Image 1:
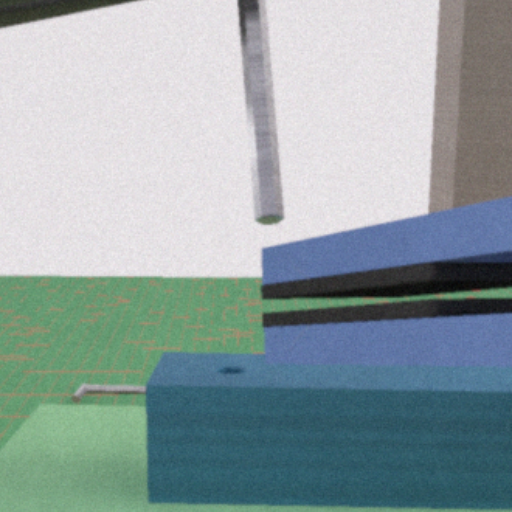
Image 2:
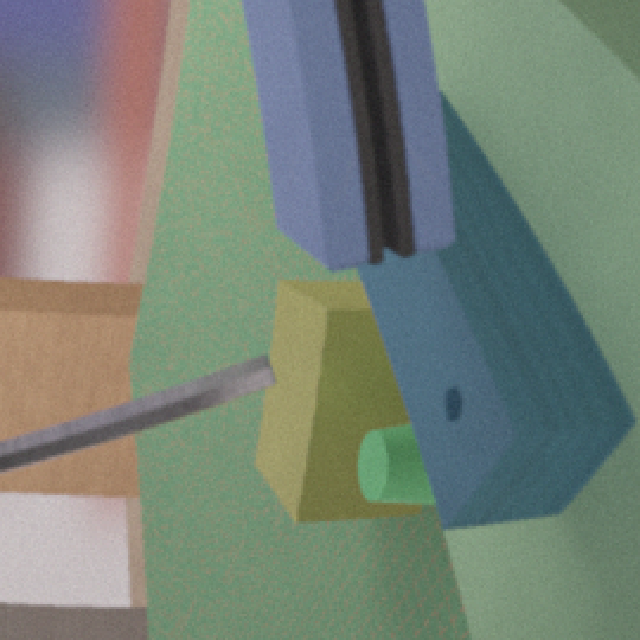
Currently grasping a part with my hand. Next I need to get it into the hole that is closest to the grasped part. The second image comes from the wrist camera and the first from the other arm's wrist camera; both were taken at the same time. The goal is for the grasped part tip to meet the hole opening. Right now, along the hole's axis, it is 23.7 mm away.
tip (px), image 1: (269, 221)
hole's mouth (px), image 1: (230, 370)
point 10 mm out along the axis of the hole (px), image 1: (230, 308)
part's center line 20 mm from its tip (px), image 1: (259, 98)
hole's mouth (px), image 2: (452, 404)
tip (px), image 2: (271, 368)
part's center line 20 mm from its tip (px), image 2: (117, 422)
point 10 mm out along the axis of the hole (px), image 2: (383, 408)
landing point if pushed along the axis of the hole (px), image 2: (440, 365)
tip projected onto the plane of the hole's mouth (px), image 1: (268, 371)
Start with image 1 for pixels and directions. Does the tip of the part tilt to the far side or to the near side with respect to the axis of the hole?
near side
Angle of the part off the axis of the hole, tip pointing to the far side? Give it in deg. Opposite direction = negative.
-26
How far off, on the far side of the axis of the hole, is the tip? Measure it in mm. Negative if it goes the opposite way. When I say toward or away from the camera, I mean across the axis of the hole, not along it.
-0.9
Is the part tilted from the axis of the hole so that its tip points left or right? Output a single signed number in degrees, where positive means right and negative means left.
5
